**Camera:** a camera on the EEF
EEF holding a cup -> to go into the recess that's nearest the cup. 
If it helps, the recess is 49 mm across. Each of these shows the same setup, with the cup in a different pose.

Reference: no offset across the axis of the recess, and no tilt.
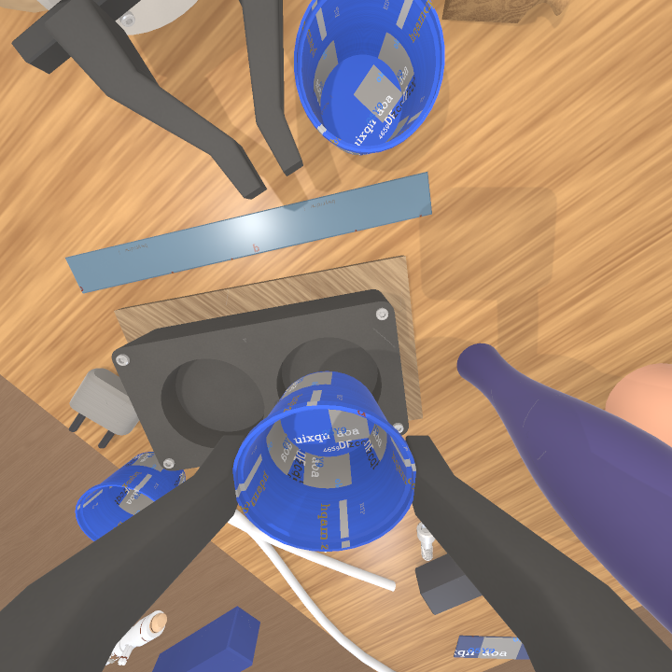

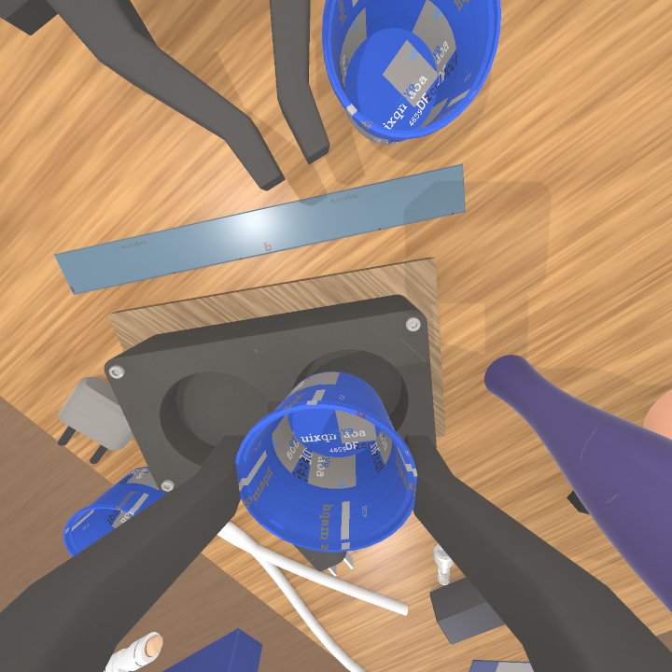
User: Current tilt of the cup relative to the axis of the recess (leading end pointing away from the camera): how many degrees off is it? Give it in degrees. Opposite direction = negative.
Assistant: +1
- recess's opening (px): (349, 404)
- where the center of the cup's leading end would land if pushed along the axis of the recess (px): (334, 405)
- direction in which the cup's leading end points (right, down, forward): [0.08, -0.31, 0.95]

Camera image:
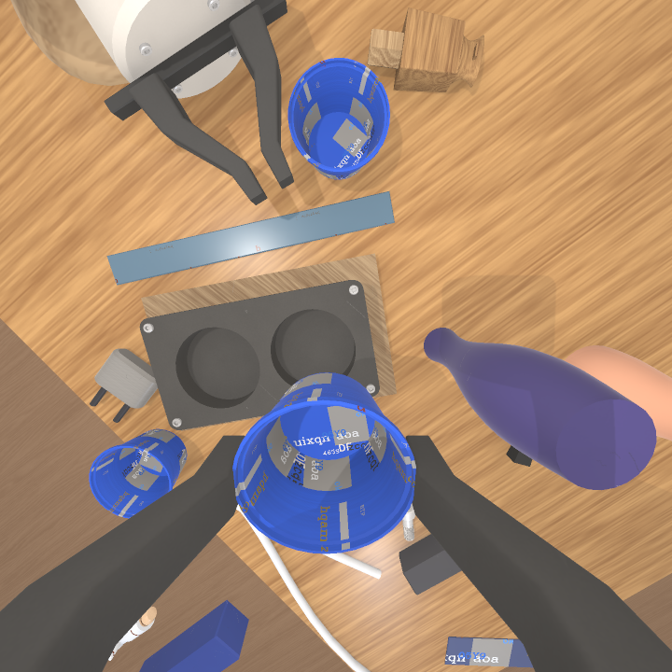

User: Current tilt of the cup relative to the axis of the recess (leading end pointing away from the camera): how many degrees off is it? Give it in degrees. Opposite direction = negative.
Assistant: -5
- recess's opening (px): (313, 351)
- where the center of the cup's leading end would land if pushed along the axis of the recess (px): (330, 373)
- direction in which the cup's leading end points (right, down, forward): [0.00, -0.27, 0.96]

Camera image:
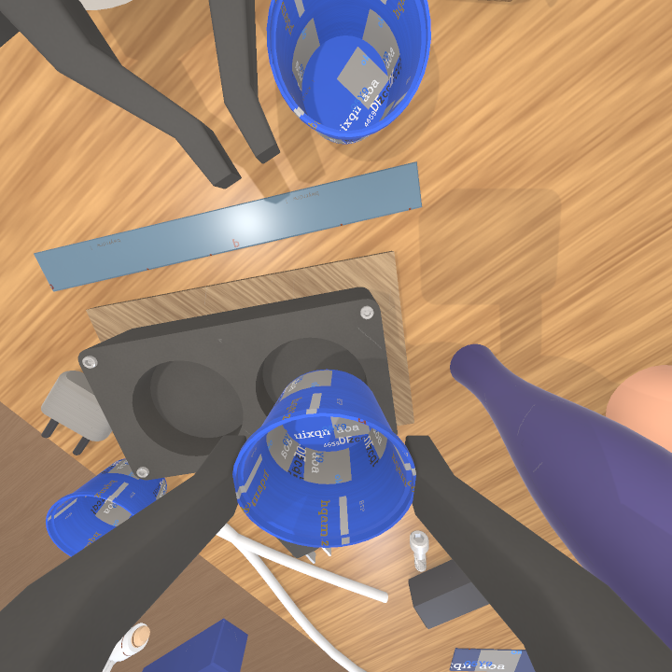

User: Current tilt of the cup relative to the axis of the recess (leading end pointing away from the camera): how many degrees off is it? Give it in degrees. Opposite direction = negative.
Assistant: -5
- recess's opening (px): (311, 390)
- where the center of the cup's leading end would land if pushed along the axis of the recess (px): (328, 393)
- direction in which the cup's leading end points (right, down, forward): [0.00, -0.39, 0.92]

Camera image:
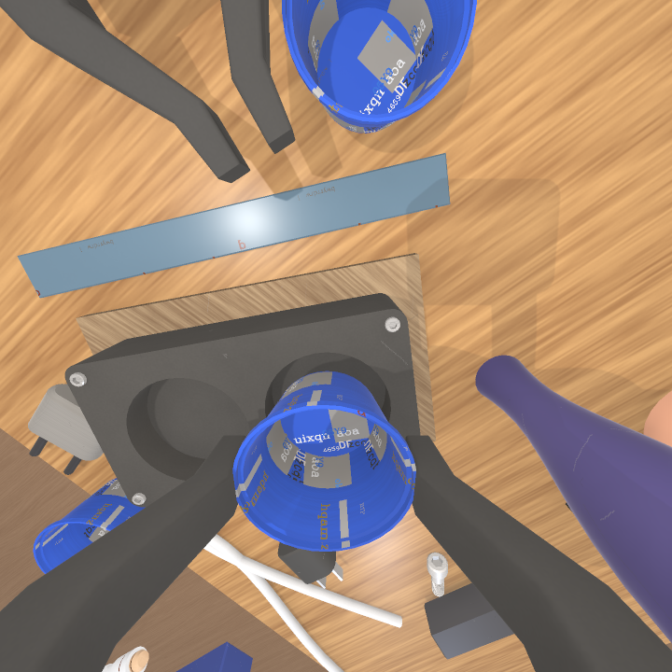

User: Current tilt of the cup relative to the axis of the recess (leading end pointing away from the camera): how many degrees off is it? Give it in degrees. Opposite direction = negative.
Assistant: 0
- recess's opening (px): (327, 411)
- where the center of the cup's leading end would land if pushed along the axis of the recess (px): (327, 416)
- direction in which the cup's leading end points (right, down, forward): [0.00, -0.32, 0.95]

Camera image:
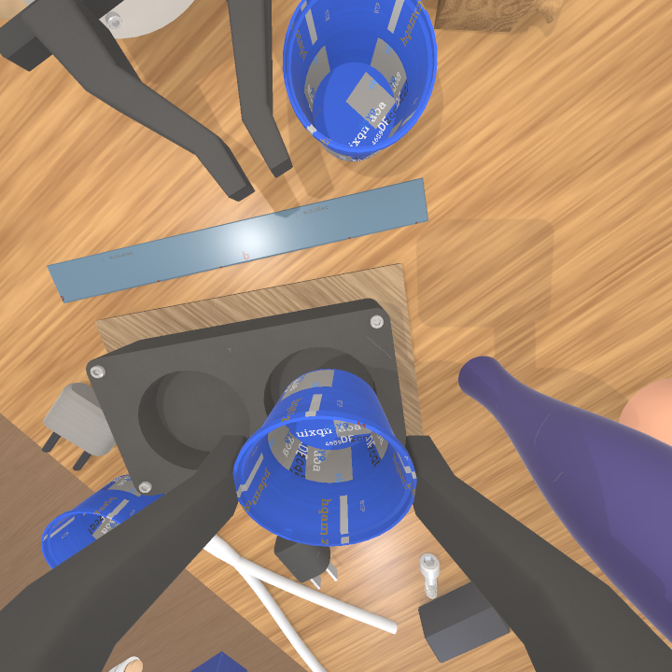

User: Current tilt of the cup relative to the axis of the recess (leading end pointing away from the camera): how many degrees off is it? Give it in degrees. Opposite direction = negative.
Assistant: -10
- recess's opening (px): (320, 401)
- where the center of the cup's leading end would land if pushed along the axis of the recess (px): (330, 397)
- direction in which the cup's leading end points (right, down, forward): [0.03, -0.41, 0.91]

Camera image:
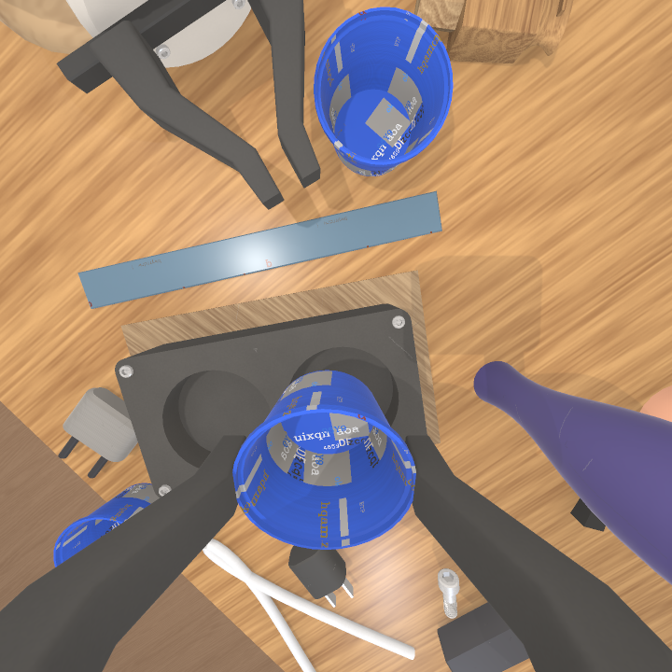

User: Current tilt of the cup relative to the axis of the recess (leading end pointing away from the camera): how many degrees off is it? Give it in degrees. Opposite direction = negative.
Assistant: -10
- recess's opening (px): (342, 401)
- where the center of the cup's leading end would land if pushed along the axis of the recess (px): (328, 400)
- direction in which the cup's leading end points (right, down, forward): [0.00, -0.35, 0.93]
